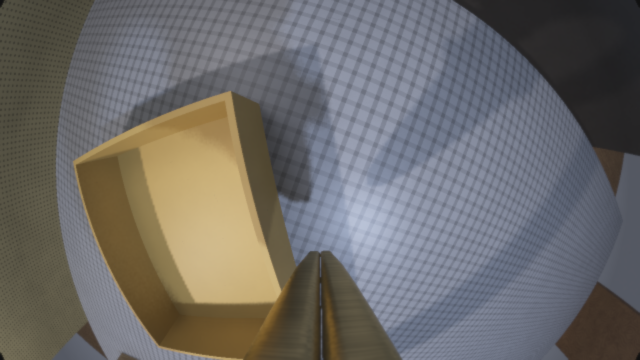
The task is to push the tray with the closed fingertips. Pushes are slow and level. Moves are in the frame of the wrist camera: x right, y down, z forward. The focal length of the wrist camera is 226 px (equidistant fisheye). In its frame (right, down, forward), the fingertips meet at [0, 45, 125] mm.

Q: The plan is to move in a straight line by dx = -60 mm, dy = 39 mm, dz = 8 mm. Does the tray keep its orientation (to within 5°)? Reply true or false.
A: false
